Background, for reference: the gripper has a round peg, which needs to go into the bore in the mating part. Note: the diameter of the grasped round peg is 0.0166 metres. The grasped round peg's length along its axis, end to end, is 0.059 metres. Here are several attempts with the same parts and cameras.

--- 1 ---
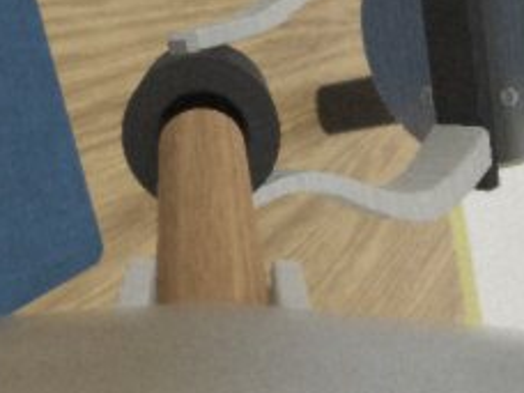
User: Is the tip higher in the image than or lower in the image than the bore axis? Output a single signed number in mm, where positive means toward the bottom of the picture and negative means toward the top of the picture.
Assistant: 0.4
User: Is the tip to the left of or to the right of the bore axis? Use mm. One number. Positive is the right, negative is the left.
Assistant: 0.0
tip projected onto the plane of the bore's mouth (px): (201, 139)

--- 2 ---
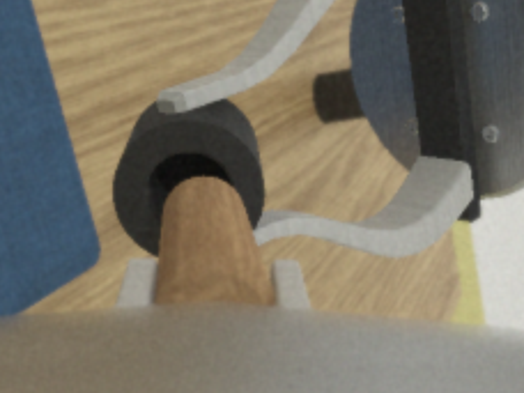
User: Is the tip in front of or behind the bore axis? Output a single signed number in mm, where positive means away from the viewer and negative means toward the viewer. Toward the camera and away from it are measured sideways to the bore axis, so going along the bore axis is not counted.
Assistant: 2.2
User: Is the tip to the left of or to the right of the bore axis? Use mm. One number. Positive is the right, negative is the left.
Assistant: 3.3
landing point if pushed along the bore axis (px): (204, 205)

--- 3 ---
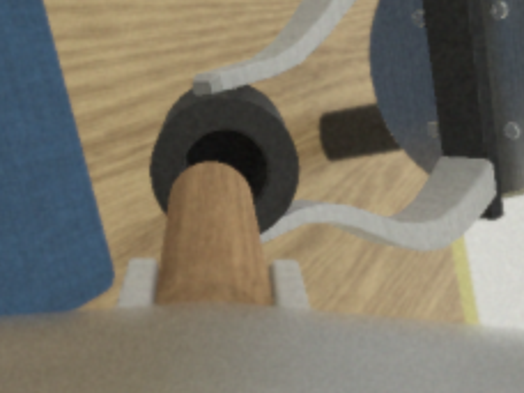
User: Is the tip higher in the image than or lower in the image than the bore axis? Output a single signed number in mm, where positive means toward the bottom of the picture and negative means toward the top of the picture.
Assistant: 3.6
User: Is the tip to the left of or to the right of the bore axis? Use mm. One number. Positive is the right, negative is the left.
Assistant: -3.1
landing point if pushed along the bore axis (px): (211, 188)

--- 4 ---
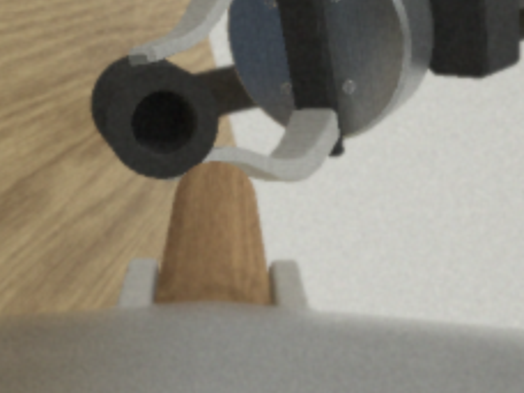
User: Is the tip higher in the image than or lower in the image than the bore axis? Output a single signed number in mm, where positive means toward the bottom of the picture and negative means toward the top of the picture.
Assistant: 2.8
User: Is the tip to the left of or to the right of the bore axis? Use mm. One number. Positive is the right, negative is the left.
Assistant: -4.0
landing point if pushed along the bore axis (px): (150, 134)

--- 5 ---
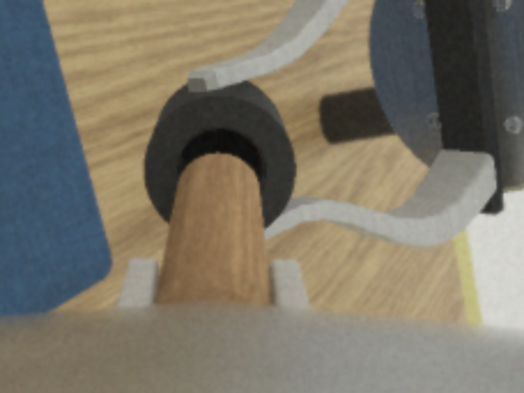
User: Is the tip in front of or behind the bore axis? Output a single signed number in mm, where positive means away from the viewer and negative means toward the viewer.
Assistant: 2.4
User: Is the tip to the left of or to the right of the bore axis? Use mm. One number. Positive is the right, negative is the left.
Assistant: -0.3
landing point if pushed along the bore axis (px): (218, 182)

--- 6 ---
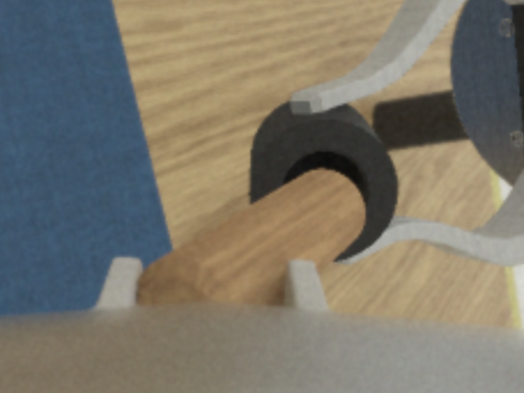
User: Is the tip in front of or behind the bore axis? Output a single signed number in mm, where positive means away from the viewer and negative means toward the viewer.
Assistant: 0.0
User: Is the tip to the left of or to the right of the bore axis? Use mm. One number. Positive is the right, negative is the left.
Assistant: 0.1
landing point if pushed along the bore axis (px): (324, 192)

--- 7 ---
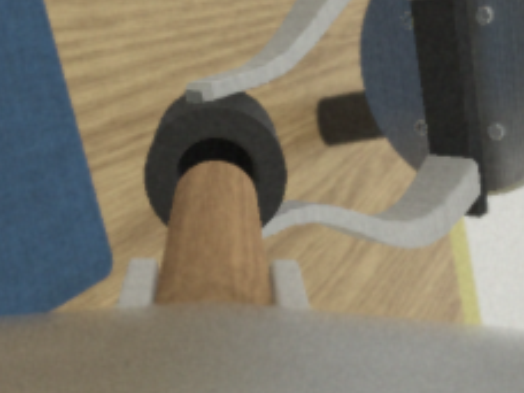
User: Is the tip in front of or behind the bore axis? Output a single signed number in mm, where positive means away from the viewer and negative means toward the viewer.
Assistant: 0.0
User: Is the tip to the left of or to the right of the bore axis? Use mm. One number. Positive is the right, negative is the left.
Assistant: 0.0
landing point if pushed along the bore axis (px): (215, 178)

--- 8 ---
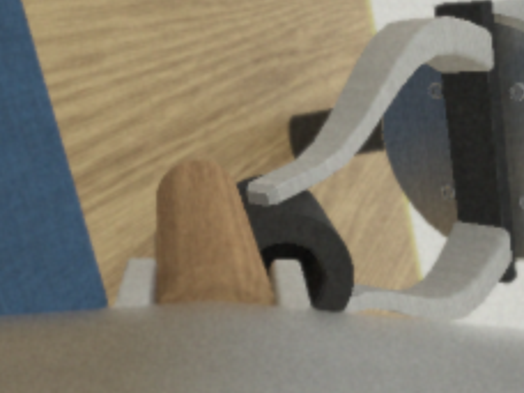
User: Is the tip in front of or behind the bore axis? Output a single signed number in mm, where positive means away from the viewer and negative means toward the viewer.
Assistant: -26.2
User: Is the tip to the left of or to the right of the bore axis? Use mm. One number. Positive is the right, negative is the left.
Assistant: -12.6
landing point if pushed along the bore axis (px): (195, 189)
